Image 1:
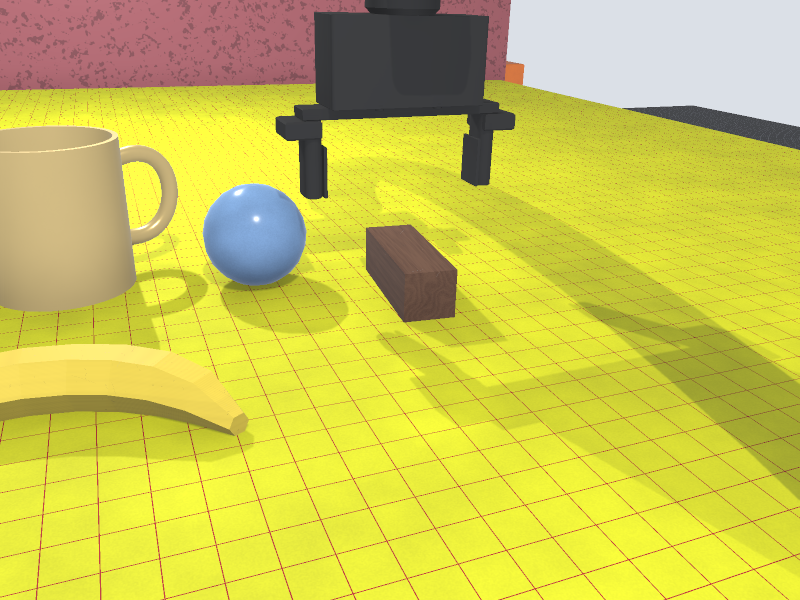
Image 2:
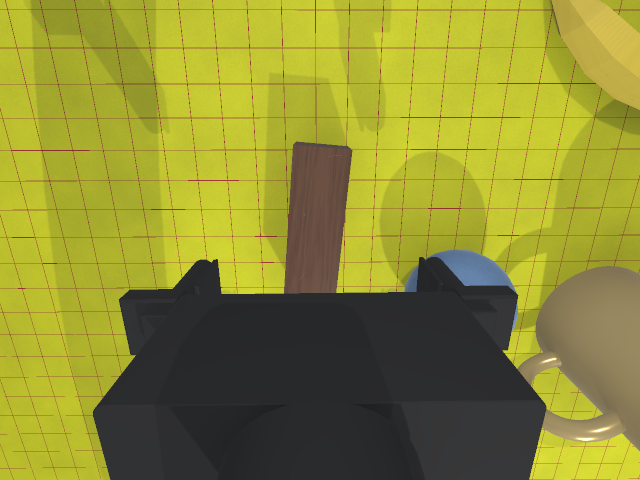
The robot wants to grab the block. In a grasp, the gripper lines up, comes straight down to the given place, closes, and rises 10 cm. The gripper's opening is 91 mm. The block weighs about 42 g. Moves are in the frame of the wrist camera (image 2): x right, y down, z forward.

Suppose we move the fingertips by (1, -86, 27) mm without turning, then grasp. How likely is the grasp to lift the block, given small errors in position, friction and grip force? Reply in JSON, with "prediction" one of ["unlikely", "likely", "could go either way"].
{"prediction": "unlikely"}

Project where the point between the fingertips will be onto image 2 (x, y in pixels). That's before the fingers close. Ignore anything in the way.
(320, 111)

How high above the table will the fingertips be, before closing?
7 mm

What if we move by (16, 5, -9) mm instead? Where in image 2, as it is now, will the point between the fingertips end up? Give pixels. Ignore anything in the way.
(355, 290)

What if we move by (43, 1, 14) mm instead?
(404, 276)

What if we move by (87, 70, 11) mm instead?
(495, 416)

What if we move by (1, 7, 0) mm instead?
(321, 292)

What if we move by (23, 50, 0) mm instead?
(367, 385)

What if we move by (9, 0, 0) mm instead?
(338, 277)

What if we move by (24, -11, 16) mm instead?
(365, 251)
